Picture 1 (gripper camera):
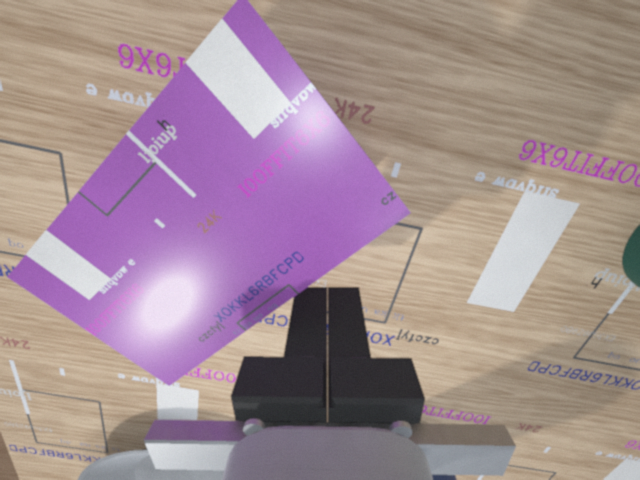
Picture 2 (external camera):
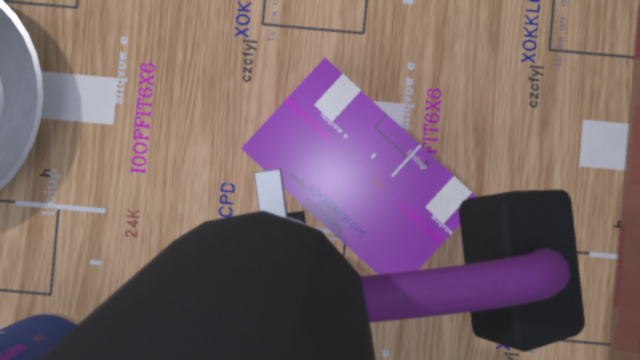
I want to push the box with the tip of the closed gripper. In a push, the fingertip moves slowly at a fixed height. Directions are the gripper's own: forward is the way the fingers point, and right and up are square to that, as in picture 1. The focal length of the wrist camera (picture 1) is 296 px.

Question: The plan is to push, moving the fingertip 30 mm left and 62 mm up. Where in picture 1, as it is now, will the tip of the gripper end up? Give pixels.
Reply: (241, 160)

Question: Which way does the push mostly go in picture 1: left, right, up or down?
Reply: up

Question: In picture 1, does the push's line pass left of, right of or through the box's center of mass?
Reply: Right of it

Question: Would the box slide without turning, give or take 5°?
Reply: No.
